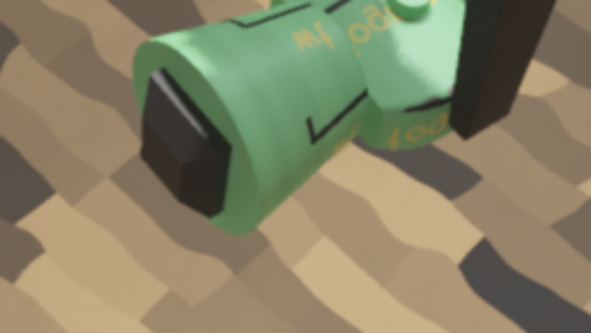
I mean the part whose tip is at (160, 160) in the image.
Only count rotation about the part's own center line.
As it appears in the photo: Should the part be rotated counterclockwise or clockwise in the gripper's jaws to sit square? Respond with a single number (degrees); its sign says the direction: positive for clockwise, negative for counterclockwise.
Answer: -7
